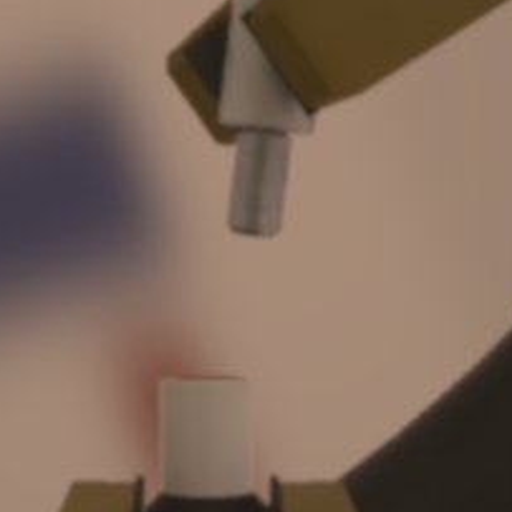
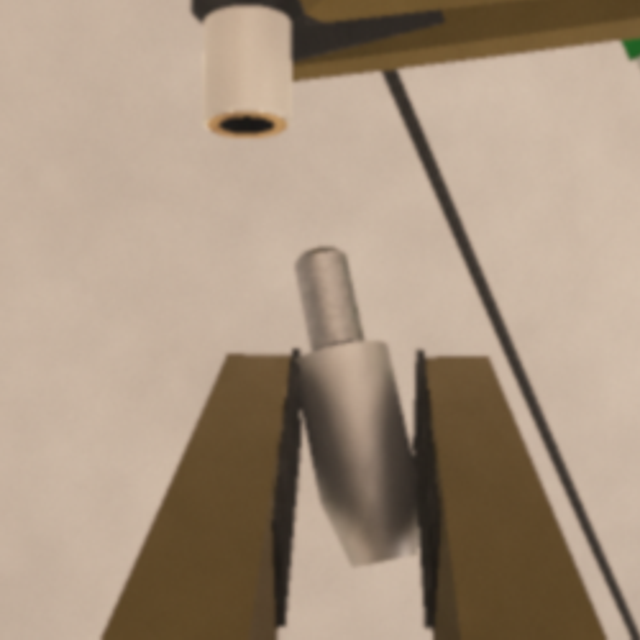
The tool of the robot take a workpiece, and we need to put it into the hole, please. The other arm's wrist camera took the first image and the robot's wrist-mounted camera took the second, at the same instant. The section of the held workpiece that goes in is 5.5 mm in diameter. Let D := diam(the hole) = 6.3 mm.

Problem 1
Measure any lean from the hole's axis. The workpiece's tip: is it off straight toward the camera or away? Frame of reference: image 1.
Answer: Away, by 7°.
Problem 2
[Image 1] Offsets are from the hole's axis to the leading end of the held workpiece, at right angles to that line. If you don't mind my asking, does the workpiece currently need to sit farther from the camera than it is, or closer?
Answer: farther
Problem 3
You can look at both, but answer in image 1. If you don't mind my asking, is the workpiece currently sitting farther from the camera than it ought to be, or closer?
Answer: closer
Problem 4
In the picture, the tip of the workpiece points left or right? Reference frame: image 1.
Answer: left
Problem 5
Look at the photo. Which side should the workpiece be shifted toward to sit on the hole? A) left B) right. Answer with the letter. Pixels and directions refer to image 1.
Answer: A
